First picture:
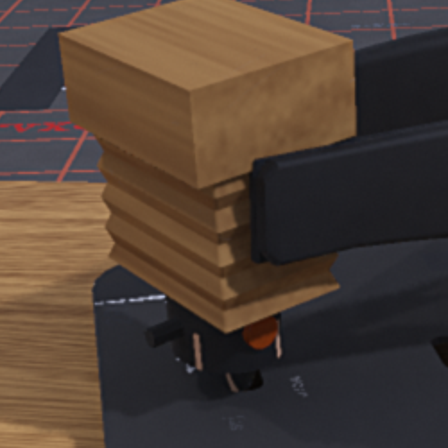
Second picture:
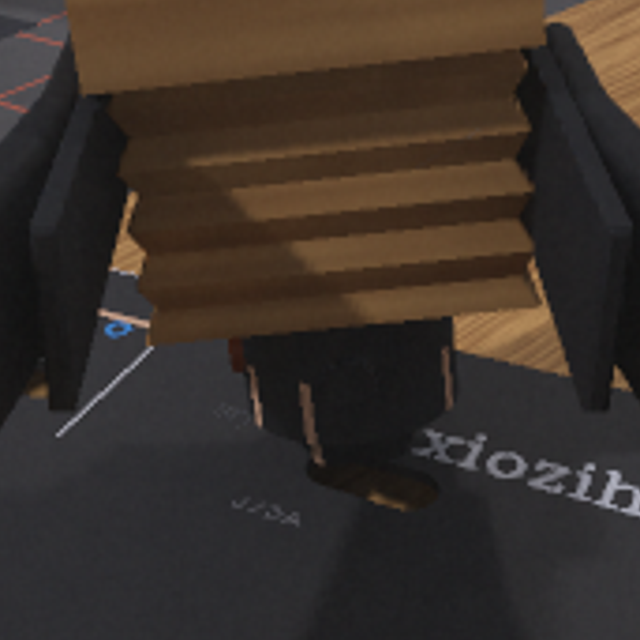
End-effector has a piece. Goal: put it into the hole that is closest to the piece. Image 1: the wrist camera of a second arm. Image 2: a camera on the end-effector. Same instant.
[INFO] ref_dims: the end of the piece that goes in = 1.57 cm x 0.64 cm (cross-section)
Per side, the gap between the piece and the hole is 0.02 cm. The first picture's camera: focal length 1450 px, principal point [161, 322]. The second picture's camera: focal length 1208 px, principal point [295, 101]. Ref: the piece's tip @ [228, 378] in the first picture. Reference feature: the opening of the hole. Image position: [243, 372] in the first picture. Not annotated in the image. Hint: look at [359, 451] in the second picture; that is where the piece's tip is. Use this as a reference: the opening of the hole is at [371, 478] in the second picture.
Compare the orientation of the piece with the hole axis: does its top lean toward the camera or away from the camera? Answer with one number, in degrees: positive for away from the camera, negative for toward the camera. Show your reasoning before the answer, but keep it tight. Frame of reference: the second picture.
If it were straight, the piece would be seen about 52° from end-on
It's seen about 55° from end-on
Its top leans 55 - 52 = 3° away from the camera, so its bottom points toward the camera
So: 3
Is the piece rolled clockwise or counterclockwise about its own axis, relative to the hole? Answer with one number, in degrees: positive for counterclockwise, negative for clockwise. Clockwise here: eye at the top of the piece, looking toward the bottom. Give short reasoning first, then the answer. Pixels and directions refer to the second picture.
Across its bottom, its midline runs from [312, 455] to [406, 446]
Matched to the hole, that would run from [317, 442] to [403, 460]
So it's rolled about 28° counterclockwise
So: 28
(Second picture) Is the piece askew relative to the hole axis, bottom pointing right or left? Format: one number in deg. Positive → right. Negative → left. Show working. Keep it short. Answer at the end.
Bottom at [359, 451]
50 mm back along its center line: [313, 41]
If it were straight, that would be at [342, 48]
The difference has a component of 29.6 px left
At about 9.68 px/mm, that's 29.6 / 9.68 = 3.1 mm
Its top leans asin(3.1 / 50) = 4° that way, so its bottom points right
So: 4
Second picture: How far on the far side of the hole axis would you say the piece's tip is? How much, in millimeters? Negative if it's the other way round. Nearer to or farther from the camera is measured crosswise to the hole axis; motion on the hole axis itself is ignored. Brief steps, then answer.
The second picture: bottom at [359, 451], hole at [371, 478]
The first picture: bottom at [228, 378], hole at [243, 372]
Let g be the gap along the axis, d the offset away from the second picture's camera, and s the offset to the right in the second picture
s ≈ -1.2 mm
In the second picture it looks 3.1 mm out along the axis: 0.77 g + 0.64 d = 3.1
In the first picture it looks -0.9 mm out along the axis: 0.9 g - 0.23 d + 0.37 s = -0.9
Solving: g = 0.6 mm, d = 4.2 mm
So: 4.2
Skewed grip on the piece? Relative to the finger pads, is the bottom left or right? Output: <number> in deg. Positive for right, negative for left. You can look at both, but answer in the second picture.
7
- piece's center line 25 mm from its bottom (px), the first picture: [219, 263]
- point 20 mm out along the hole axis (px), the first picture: [238, 278]
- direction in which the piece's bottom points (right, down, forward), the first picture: [0.09, 0.87, 0.48]
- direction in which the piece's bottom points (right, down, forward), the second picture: [0.11, 0.94, 0.31]
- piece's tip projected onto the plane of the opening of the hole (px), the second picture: [359, 454]
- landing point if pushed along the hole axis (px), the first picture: [228, 380]
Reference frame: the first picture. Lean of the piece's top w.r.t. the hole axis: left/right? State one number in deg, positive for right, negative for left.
-1
